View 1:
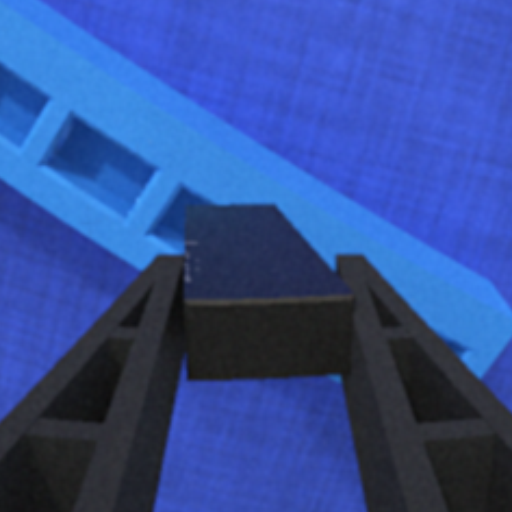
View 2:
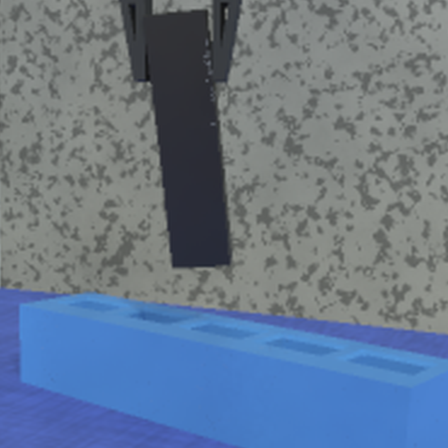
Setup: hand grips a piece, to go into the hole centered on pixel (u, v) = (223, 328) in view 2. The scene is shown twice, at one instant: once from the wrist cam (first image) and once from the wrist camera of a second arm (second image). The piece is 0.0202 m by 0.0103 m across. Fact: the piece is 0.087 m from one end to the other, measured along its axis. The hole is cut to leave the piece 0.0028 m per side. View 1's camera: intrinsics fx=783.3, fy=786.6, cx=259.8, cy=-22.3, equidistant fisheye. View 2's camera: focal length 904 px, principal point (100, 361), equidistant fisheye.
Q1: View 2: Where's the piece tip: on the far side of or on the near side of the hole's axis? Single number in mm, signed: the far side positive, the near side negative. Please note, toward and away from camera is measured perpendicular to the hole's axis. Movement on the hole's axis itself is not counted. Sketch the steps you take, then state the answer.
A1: View 2: leading end at (202, 263), hole at (223, 328)
View 1: leading end at (230, 226), hole at (207, 238)
Let g be the gap along the axis, d the offset away from view 2's camera, and s the offset to the right in view 2
s ≈ -8.0 mm
In view 2 it looks 22.5 mm out along the axis: 0.98 g + 0.21 d = 22.5
In view 1 it looks -3.7 mm out along the axis: 0.33 g + 0.9 d + 0.28 s = -3.7
Solving: g = 25.3 mm, d = -10.9 mm
Answer: -10.9

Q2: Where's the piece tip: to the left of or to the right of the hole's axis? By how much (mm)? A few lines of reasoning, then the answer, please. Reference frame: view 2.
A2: Leading end at (202, 263), hole at (223, 328)
Gap along the axis ≈ 25.4 mm
Pushed straight in, it lands at (201, 334)
Its miss has a component of 22.3 px left
Scale that way ≈ 2.79 px/mm
Offset = 22.3 / 2.79 = 8.0 mm
Answer: left, 8.0 mm

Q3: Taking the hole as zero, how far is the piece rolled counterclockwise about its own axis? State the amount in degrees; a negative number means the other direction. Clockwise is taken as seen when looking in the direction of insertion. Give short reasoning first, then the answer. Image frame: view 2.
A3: Across its leading end, its midline runs from (175, 264) to (230, 262)
Matched to the hole, that would run from (181, 260) to (224, 266)
So it's rolled about 33° counterclockwise
Answer: 33

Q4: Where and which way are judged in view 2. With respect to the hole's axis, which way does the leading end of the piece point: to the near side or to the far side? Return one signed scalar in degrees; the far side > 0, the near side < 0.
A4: 8

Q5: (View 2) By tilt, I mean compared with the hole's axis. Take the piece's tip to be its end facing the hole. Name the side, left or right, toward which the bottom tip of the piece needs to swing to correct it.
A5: left

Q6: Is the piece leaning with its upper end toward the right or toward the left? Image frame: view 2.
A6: Its upper end is leaning toward the left.
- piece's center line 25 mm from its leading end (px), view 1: (237, 246)
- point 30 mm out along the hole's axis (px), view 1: (199, 280)
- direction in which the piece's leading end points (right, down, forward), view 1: [-0.09, 0.15, 0.98]
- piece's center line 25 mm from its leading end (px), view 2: (195, 193)
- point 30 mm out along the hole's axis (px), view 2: (225, 247)
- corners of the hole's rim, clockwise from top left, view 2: (182, 326), (209, 320), (265, 330), (238, 337)
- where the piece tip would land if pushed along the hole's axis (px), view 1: (233, 195)
